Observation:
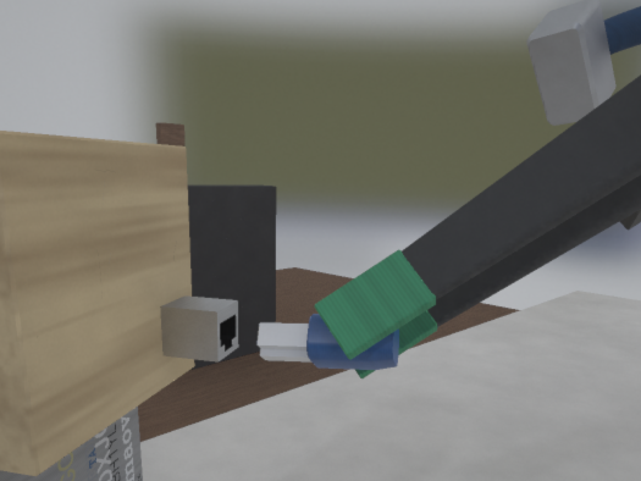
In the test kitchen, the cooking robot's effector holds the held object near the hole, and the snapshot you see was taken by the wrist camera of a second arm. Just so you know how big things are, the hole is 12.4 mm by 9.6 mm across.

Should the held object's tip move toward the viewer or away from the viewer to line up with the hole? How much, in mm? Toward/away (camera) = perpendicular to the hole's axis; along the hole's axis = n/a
3 mm away
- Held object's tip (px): [264, 339]
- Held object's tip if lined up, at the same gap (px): [268, 334]
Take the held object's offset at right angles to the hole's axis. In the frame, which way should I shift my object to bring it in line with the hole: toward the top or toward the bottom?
top
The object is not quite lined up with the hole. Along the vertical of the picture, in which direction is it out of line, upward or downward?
Downward
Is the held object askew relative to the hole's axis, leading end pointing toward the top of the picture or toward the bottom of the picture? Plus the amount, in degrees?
3.9° down
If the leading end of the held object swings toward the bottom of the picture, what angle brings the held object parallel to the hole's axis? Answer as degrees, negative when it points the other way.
-3.9
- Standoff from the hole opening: 13 mm
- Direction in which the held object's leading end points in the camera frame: [-0.97, -0.03, 0.23]
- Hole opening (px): [228, 330]
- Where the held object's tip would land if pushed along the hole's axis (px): [223, 335]
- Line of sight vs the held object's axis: 70.6°
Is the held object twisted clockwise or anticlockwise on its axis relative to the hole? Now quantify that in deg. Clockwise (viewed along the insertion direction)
32.3° clockwise
